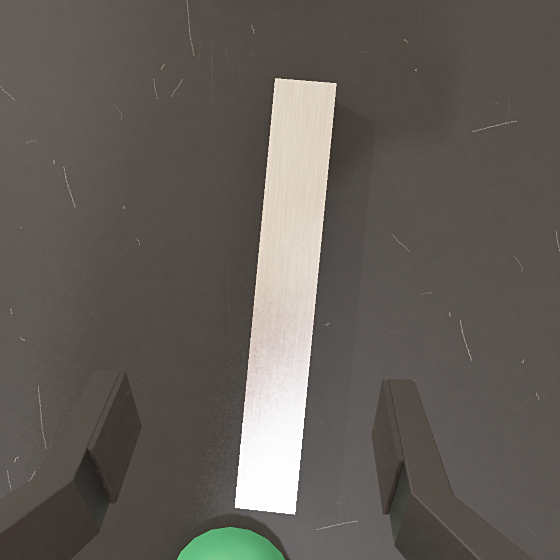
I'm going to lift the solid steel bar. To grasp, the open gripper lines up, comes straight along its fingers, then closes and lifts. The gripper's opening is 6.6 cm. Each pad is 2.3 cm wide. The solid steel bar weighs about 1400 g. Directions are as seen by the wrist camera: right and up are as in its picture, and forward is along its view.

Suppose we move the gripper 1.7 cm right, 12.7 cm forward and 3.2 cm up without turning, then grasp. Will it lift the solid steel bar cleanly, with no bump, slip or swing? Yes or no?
Yes
